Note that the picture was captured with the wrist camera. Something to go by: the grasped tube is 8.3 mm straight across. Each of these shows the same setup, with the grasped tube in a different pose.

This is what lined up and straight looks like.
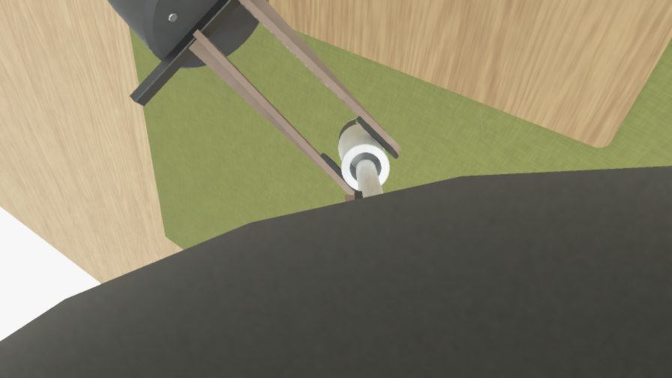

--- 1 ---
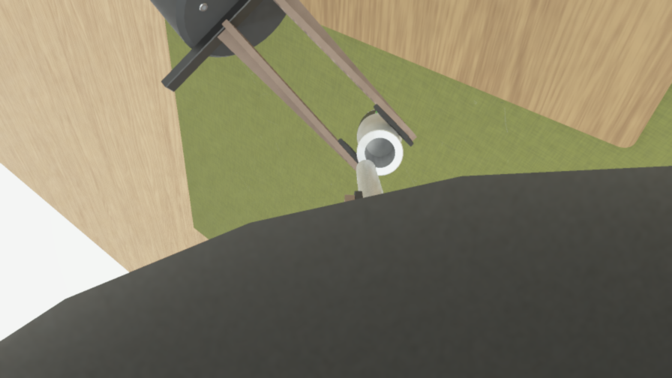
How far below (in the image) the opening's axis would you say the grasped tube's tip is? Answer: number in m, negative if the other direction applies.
0.0049
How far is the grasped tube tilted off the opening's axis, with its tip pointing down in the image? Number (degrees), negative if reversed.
0
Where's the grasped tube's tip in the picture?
x=365, y=169
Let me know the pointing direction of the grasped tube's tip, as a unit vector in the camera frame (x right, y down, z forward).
[0.02, -0.23, 0.97]
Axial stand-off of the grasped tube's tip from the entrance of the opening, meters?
Hard to tell when looking along the axis: about 0.0010 to 0.0250 m. A side view would help.

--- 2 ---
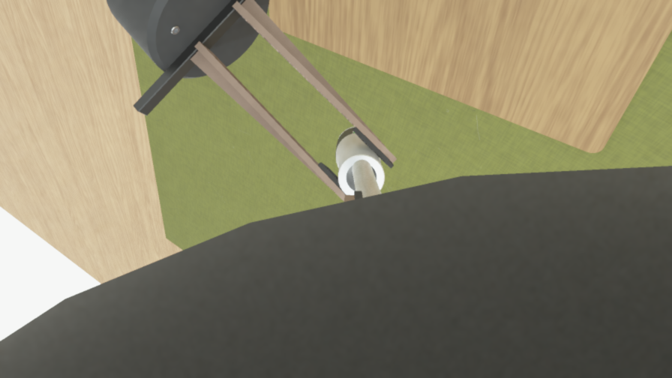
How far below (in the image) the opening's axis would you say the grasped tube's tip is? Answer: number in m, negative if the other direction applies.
-0.0058
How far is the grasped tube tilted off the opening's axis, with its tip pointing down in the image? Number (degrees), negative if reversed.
0
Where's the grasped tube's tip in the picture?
x=361, y=169
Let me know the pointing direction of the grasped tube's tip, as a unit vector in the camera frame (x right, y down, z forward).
[-0.01, -0.23, 0.97]
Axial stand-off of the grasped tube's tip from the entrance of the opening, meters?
Hard to tell when looking along the axis: about 0.0000 to 0.0220 m. A side view would help.

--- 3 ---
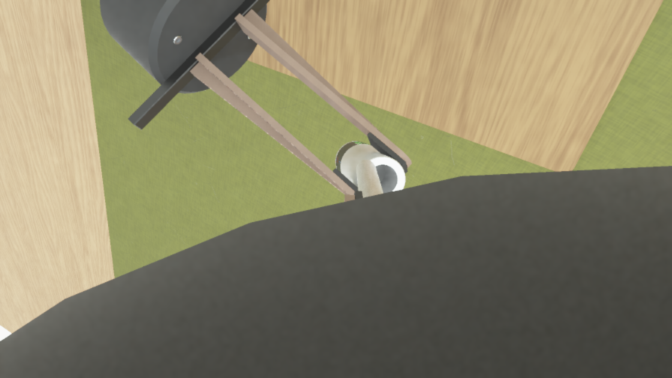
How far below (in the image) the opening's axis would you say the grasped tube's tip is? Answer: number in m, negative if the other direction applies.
-0.0055
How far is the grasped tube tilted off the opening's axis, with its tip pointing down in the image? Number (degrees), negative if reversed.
-5
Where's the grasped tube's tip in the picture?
x=365, y=169
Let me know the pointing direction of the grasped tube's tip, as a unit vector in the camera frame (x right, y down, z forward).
[0.02, -0.23, 0.97]
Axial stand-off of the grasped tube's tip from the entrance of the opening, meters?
Hard to tell when looking along the axis: about 0.0000 to 0.0190 m. A side view would help.

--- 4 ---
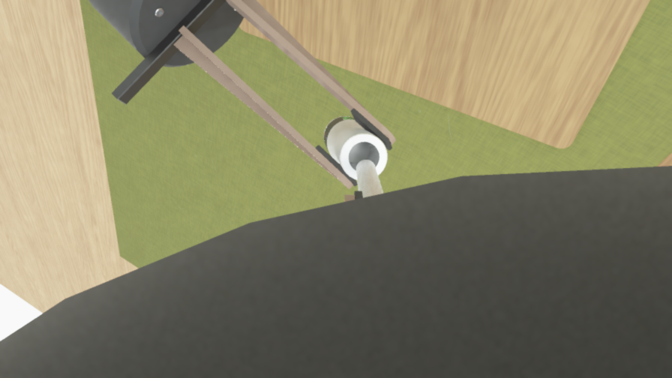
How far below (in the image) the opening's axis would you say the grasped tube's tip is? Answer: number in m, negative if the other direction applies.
0.0042
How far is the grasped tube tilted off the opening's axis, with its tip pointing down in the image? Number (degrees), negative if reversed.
-2
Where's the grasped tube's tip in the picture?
x=365, y=169
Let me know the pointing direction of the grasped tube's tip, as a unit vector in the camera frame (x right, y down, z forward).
[0.02, -0.23, 0.97]
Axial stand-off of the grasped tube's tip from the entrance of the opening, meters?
Hard to tell when looking along the axis: about 0.0000 to 0.0180 m. A side view would help.

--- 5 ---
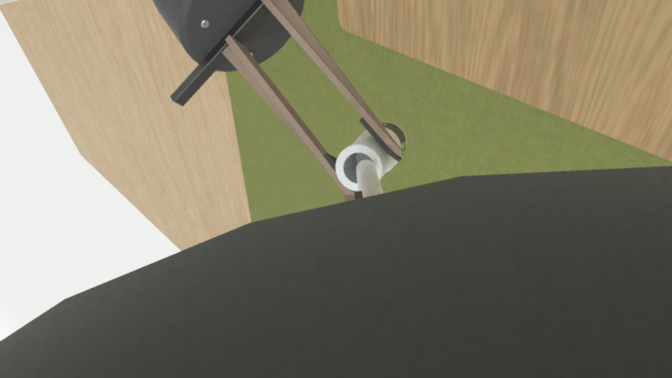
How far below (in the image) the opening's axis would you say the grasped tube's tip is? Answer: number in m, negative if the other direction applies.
-0.0003
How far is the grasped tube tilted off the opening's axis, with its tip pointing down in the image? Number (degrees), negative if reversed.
-1
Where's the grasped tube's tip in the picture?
x=365, y=169
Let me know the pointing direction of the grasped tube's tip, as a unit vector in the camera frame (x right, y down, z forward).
[0.02, -0.23, 0.97]
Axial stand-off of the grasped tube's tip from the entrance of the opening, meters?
Hard to tell when looking along the axis: about 0.0000 to 0.0150 m. A side view would help.

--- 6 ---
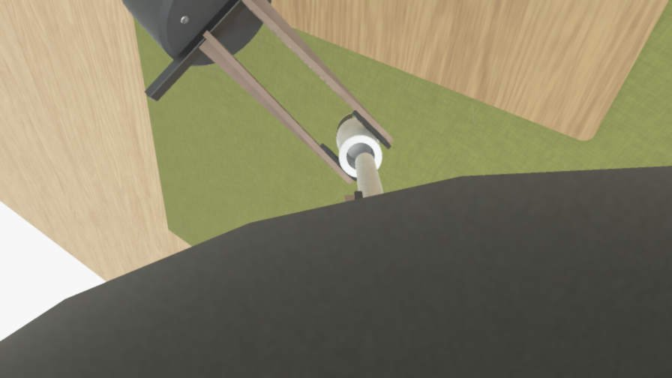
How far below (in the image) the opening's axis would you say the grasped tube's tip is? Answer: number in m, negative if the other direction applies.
-0.0028
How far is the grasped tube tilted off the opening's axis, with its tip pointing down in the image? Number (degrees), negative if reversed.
-2
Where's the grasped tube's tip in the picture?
x=365, y=162
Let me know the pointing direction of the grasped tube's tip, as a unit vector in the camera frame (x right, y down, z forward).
[0.01, -0.27, 0.96]
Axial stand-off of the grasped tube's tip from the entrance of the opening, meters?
Hard to tell when looking along the axis: about 0.0150 to 0.0410 m. A side view would help.

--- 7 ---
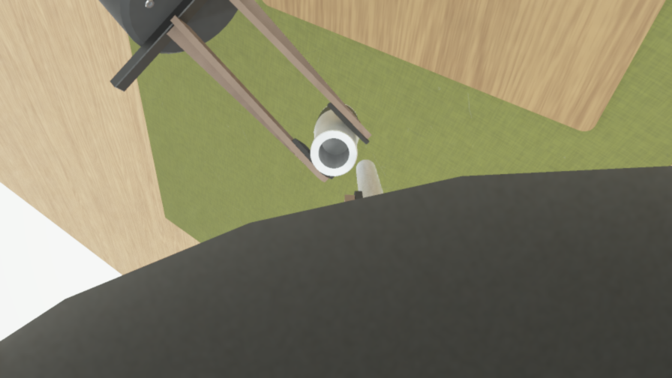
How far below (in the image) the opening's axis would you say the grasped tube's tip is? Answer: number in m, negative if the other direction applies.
0.0048
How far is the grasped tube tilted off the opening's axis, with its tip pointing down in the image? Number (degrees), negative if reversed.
2
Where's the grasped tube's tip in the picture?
x=365, y=169
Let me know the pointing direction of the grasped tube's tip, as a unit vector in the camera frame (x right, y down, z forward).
[0.02, -0.23, 0.97]
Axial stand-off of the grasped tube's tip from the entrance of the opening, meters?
Hard to tell when looking along the axis: about 0.0000 to 0.0210 m. A side view would help.
